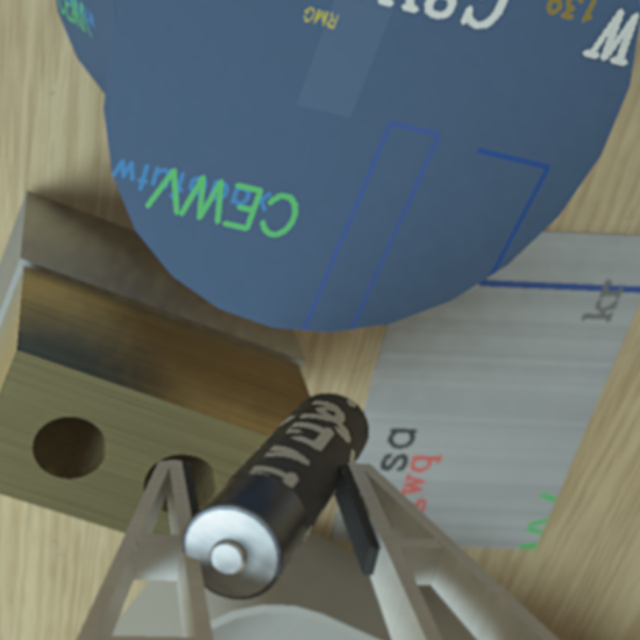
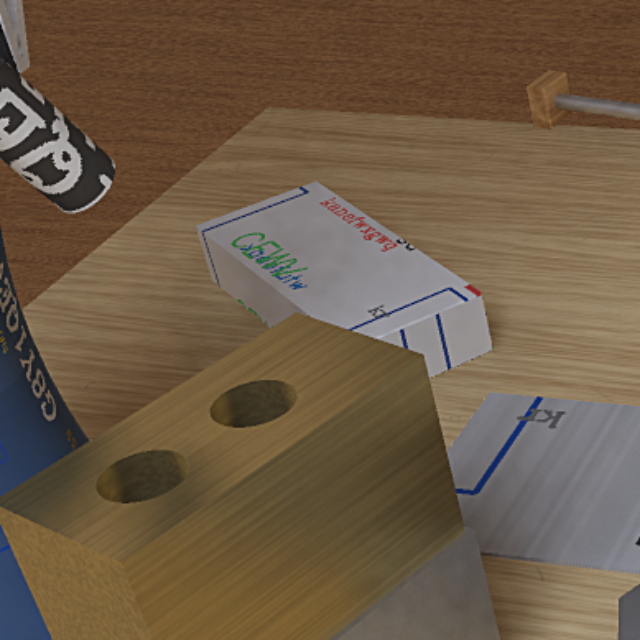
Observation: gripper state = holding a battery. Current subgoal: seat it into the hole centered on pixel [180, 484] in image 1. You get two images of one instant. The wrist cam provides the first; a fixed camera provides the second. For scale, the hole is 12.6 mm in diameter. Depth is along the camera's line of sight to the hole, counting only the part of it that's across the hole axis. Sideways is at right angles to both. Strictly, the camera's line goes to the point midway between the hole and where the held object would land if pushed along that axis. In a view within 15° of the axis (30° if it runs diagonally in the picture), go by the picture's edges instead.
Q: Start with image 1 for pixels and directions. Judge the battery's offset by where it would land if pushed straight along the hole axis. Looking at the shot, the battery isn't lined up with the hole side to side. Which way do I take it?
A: Left
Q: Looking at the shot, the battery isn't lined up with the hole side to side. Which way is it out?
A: Right
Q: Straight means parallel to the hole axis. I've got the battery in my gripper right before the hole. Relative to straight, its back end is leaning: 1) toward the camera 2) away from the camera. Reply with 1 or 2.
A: 1
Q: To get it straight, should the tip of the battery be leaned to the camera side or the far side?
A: Lean it 21° to the camera side.
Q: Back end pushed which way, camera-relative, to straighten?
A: Away from the camera.
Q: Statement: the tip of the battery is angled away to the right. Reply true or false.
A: true
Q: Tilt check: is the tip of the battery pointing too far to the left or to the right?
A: right
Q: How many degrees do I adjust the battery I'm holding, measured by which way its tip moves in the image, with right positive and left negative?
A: -21°
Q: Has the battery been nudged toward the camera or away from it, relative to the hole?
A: Toward it
